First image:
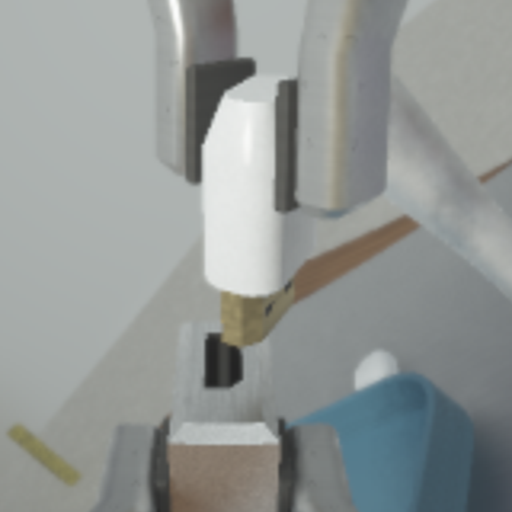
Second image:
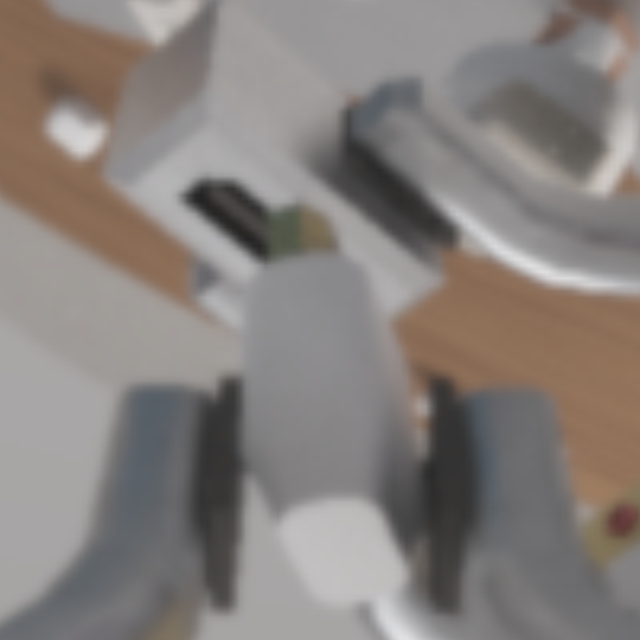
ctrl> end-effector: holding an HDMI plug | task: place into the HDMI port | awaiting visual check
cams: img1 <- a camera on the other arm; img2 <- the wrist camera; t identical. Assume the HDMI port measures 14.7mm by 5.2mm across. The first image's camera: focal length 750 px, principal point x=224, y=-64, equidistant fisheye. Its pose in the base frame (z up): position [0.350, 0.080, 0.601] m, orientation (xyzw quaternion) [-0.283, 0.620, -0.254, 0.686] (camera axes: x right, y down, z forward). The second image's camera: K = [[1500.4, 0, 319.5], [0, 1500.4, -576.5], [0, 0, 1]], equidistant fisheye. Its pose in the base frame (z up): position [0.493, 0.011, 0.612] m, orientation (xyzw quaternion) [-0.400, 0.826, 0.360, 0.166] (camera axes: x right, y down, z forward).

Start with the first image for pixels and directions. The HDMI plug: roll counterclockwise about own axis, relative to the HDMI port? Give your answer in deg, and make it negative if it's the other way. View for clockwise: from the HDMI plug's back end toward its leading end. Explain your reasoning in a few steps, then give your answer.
Across its leading end, its midline runs from x=247, y=315 to x=278, y=323
Matched to the HDMI port, that would run from x=245, y=320 to x=279, y=319
So it's rolled about 28° clockwise
Final answer: -28

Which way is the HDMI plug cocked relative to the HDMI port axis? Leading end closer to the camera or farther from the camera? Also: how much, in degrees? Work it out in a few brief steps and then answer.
If it were straight, the HDMI plug would be seen about 59° from end-on
It's seen about 55° from end-on
Its back end leans 59 - 55 = 4° closer to the camera, so its leading end points farther from the camera
Final answer: 4° farther

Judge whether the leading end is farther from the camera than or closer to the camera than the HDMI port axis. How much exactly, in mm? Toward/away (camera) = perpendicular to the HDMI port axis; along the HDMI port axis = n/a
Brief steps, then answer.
The first image: leading end at x=262, y=319, HDMI port at x=223, y=359
The second image: leading end at x=319, y=264, HDMI port at x=257, y=231
Let g be the gap along the axis, d the offset away from the first image's camera, and s the offset to the right in the first image
s ≈ 5.1 mm
In the first image it looks 5.3 mm out along the axis: 0.83 g + 0.56 d - 0.02 s = 5.3
In the second image it looks 2.6 mm out along the axis: 0.55 g - 0.57 d - 0.61 s = 2.6
Solving: g = 8.0 mm, d = -2.3 mm
Final answer: 2.3 mm closer
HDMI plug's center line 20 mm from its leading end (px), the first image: x=263, y=184
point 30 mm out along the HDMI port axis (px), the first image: x=223, y=158
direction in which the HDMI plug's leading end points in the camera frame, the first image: [0.01, 1.00, 0.10]
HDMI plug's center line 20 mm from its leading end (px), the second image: x=333, y=429
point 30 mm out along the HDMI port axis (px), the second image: x=244, y=453
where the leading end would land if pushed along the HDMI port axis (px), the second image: x=319, y=214
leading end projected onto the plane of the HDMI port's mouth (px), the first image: x=261, y=368
